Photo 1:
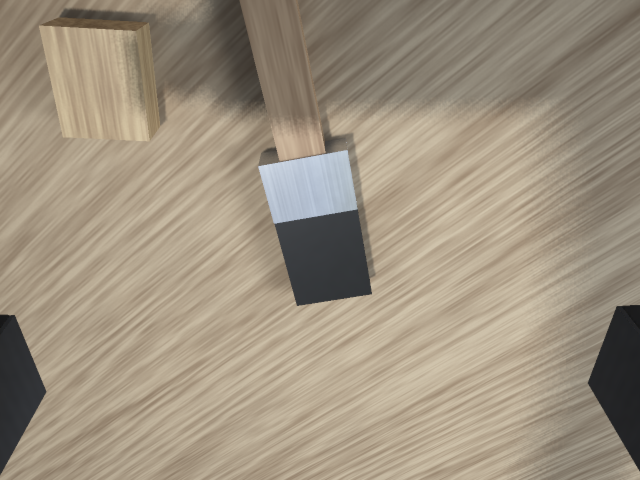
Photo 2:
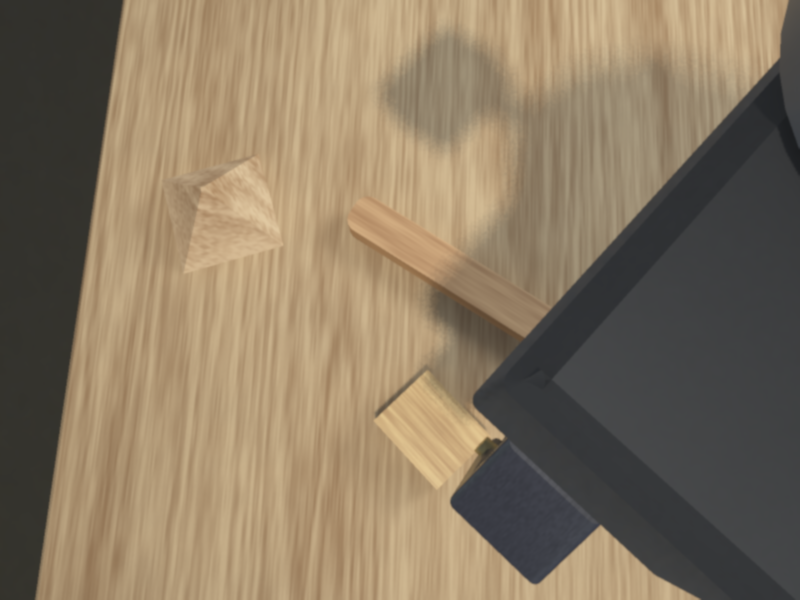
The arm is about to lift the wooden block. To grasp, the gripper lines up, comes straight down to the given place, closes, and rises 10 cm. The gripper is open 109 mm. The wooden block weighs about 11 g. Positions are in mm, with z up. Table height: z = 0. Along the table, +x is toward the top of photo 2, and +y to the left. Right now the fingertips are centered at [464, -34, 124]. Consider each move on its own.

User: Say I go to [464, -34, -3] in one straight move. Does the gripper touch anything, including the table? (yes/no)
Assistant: yes

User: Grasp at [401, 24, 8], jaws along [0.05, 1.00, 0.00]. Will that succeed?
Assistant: No.

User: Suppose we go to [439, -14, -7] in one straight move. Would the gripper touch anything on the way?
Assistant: Yes.
